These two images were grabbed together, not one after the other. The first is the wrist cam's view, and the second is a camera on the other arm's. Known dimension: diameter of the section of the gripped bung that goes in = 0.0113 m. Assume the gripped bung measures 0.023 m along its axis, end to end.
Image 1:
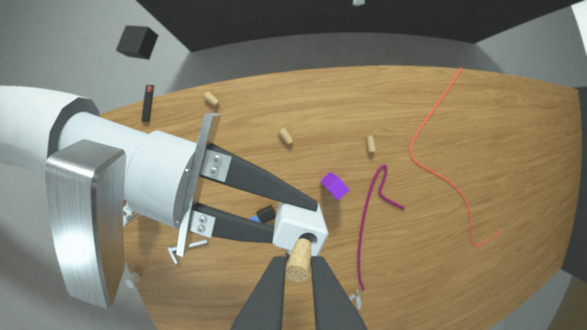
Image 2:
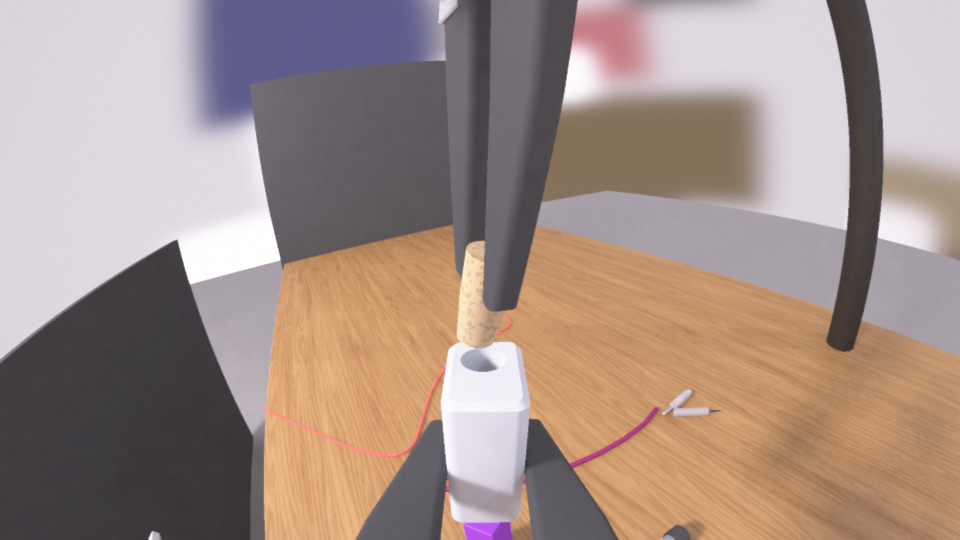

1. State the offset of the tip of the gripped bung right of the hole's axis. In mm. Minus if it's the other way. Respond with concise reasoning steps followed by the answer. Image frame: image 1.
Tip at [303, 245], hole at [307, 241]
Gap along the axis ≈ 9.2 mm
Pushed straight in, it lands at [302, 236]
Its miss has a component of 4.9 px left
Scale that way ≈ 1.68 px/mm
Offset = 4.9 / 1.68 = 2.9 mm
So: -2.9
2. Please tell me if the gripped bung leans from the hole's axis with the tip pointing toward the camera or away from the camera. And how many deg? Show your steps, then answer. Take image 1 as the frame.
Tip at [303, 245]
20 mm back along its center line: [297, 270]
If it were straight, that would be at [305, 266]
The difference has a component of 3.6 px away from the camera
At about 1.57 px/mm, that's 3.6 / 1.57 = 2.3 mm
Its tail end leans asin(2.3 / 20) = 7° that way, so its tip points toward the camera
So: toward, 7 degrees
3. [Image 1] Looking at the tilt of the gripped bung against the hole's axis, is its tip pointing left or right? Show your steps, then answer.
Tip at [303, 245]
20 mm back along its center line: [297, 270]
If it were straight, that would be at [305, 266]
The difference has a component of 8.2 px left
At about 2.06 px/mm, that's 8.2 / 2.06 = 4.0 mm
Its tail end leans asin(4.0 / 20) = 12° that way, so its tip points right
So: right
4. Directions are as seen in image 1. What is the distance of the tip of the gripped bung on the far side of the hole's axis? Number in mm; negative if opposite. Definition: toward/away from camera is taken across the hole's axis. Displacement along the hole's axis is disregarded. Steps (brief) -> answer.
Image 1: tip at [303, 245], hole at [307, 241]
Image 2: tip at [475, 336], hole at [483, 359]
Let g be the gap along the axis, d the offset away from image 1's camera, and s the offset to the right in image 1
s ≈ -2.9 mm
In image 1 it looks 1.8 mm out along the axis: 0.52 g + 0.86 d + 0.02 s = 1.8
In image 2 it looks 5.6 mm out along the axis: 0.84 g + 0.24 d + 0.48 s = 5.6
Solving: g = 9.3 mm, d = -3.5 mm
So: -3.5
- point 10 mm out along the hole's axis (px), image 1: [309, 250]
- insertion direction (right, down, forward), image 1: [-0.01, -0.20, 0.98]
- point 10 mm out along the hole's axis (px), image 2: [482, 326]
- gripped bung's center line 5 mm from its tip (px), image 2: [479, 320]
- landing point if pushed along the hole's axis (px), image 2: [476, 367]
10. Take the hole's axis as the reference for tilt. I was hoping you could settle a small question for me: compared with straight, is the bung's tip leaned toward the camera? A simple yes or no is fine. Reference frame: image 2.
No
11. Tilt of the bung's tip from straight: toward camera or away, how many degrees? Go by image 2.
Away, 8°
